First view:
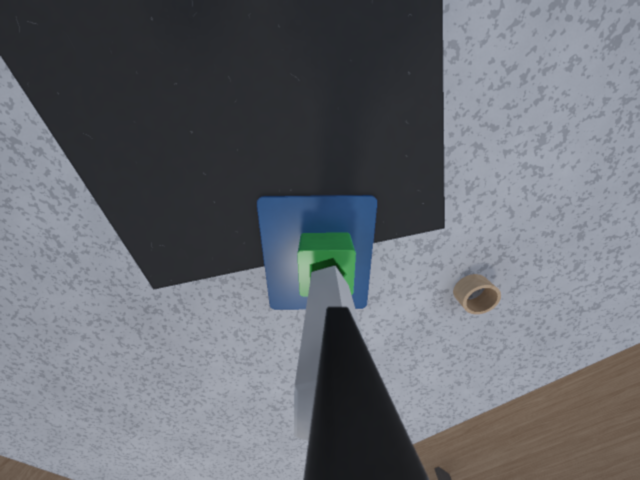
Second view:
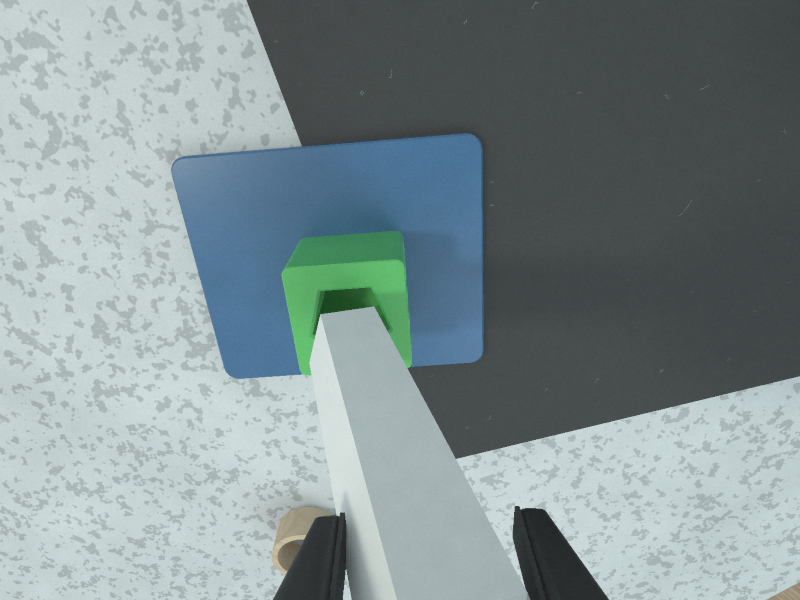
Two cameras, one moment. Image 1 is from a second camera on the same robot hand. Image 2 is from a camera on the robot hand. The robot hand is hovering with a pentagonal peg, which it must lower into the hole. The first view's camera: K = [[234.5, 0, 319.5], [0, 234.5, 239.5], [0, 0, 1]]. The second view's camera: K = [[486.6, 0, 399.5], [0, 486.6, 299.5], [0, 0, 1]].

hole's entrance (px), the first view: [326, 274]
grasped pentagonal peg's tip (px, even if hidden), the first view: [327, 283]
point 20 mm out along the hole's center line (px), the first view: [327, 290]
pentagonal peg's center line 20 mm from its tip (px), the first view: [328, 295]
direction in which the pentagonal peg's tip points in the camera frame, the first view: [0.01, -0.18, 0.98]
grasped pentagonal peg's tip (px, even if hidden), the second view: [350, 342]
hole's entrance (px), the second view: [349, 321]
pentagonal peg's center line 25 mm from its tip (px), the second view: [364, 381]
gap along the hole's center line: 14 mm
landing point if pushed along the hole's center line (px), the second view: [353, 322]
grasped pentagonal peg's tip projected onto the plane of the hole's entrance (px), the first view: [327, 273]
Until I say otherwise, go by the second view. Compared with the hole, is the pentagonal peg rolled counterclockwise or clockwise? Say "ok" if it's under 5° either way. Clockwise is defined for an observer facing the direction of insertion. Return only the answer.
ok
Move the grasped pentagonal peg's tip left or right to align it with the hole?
left
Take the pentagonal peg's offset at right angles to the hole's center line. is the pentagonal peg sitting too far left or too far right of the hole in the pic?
too far right
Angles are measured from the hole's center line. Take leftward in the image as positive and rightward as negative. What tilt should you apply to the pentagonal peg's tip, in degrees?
-13.5°
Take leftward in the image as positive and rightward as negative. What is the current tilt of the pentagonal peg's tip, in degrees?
13.5°
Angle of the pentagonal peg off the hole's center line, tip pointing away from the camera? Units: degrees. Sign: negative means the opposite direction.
5.0
